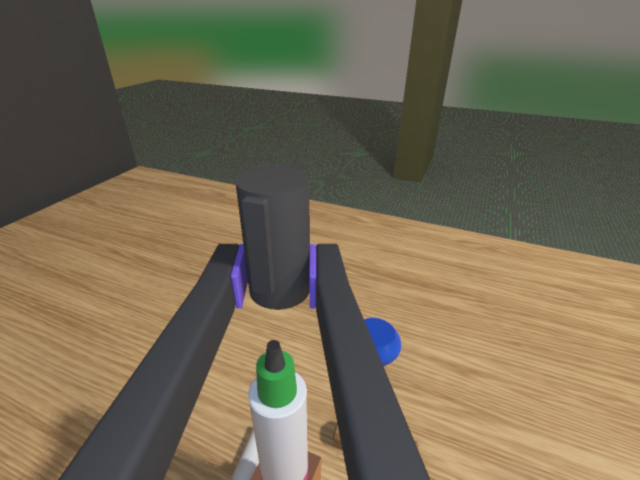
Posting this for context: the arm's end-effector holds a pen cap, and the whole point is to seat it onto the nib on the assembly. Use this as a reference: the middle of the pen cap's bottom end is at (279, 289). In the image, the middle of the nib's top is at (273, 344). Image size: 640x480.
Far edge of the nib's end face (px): (273, 339)
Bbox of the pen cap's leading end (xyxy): [249, 271, 310, 310]
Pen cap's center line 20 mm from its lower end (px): (276, 238)
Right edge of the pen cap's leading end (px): (309, 286)
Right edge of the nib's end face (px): (279, 344)
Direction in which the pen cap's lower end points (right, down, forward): [0.00, 0.82, 0.57]
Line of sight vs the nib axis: 42.0°
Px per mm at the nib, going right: 2.8
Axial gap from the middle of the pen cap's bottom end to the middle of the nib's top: 22.6 mm
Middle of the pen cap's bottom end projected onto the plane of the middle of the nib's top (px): (283, 337)
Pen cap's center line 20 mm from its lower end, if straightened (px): (276, 238)
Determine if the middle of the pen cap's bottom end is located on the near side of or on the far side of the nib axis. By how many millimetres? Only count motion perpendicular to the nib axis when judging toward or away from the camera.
Far side, 3.2 mm
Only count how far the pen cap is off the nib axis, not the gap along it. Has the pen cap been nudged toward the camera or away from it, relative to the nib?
Away from it
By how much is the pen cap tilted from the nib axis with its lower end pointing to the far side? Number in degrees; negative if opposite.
0.0
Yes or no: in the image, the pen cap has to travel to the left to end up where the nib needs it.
Yes
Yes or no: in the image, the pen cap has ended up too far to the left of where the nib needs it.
No
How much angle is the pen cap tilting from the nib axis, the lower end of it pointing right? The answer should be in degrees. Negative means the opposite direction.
0.0
